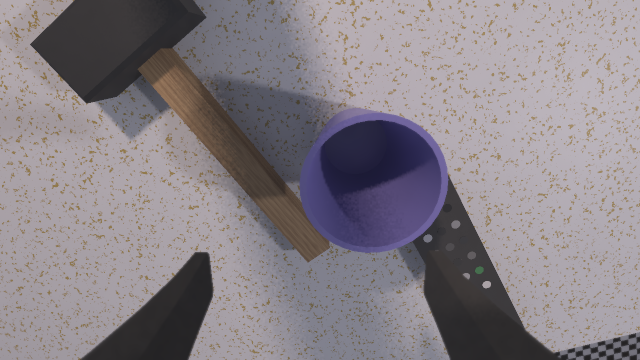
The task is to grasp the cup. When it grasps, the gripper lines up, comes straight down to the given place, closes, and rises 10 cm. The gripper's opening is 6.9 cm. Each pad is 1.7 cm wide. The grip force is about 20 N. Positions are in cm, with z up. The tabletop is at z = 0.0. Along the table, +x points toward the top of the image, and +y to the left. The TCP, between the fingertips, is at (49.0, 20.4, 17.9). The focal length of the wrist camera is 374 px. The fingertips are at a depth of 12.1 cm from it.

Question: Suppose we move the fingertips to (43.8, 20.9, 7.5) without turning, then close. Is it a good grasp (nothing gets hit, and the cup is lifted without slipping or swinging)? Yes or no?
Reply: No

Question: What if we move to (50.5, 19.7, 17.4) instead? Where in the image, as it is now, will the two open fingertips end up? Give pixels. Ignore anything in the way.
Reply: (232, 222) and (446, 220)

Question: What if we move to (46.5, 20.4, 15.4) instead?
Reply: (234, 290) and (402, 289)

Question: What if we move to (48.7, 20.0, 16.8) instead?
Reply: (230, 261) and (426, 260)

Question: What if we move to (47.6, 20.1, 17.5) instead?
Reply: (227, 300) and (427, 299)

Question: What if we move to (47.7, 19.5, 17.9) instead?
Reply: (241, 306) and (447, 304)

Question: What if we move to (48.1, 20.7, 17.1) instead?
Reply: (211, 281) and (407, 279)

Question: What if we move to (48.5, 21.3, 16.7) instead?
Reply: (195, 265) and (388, 264)
